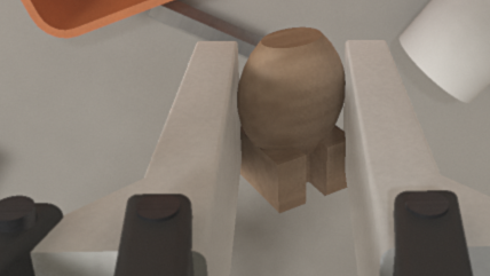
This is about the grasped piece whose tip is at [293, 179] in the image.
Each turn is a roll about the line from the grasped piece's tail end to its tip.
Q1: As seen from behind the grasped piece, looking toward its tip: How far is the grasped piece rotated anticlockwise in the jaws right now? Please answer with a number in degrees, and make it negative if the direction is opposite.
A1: 32

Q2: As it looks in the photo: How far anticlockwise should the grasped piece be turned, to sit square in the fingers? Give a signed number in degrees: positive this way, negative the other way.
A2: -32

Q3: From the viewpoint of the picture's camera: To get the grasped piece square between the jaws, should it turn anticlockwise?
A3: No

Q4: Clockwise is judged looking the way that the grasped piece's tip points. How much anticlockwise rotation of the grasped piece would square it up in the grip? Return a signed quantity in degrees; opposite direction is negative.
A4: -32
